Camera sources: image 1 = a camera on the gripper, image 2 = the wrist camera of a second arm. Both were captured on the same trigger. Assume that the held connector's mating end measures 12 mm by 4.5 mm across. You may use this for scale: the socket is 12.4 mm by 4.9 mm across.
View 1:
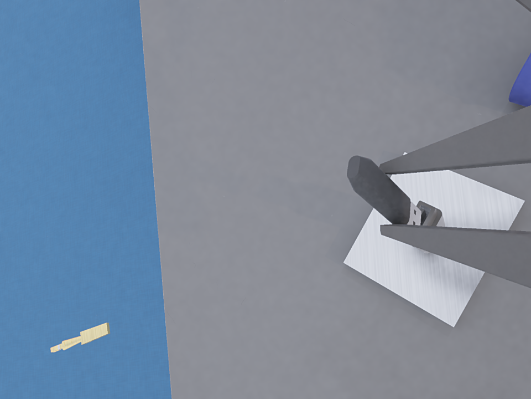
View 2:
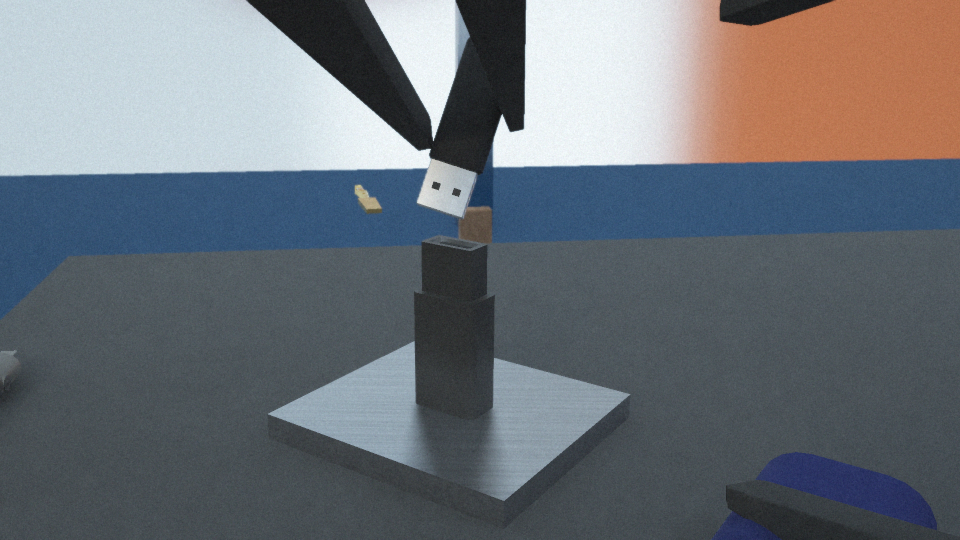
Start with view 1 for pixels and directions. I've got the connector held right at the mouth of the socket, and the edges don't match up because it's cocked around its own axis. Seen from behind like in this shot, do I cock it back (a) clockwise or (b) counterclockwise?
a
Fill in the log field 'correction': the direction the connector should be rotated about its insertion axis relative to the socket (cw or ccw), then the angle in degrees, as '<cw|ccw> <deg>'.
cw 28.7
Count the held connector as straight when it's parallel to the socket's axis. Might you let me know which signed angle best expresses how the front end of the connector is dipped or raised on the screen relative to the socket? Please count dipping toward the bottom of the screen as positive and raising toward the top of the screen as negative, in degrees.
+17.3°
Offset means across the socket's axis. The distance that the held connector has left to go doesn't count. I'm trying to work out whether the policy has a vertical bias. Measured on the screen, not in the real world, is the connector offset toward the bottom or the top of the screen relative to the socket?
Bottom
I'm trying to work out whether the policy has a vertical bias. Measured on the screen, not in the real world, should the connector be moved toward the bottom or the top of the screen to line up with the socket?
Top
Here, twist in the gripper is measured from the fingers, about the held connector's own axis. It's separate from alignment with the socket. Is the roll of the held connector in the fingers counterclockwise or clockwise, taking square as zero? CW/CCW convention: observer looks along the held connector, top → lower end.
counterclockwise
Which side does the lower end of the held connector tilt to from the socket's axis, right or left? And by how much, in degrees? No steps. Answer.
right, 18.1°
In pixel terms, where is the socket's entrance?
(419, 219)
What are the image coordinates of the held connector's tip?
(415, 224)
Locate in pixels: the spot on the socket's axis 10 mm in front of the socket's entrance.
(416, 214)
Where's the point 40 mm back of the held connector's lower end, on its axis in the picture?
(366, 178)
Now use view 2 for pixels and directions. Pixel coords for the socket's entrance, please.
(454, 242)
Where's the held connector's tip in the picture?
(439, 211)
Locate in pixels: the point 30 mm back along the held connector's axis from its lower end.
(477, 98)
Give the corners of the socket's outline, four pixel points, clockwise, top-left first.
(428, 241), (440, 236), (480, 244), (469, 248)
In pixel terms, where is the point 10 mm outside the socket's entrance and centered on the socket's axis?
(454, 203)
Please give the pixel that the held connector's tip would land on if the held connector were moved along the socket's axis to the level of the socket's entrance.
(439, 241)
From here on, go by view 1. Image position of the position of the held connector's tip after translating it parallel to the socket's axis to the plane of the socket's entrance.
(417, 227)
